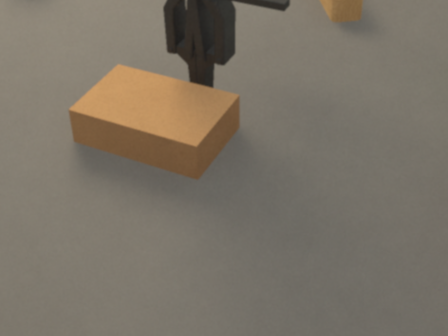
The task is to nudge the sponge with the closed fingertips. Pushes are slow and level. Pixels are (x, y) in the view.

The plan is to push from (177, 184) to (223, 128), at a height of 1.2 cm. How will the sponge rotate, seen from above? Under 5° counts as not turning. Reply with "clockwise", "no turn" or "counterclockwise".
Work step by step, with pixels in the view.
In the view, it goes mostly up.
The center of mass is at (155, 118).
The push's line passes right of the center of mass.
Pushing up, right of the center of mass, turns it counterclockwise.
Answer: counterclockwise
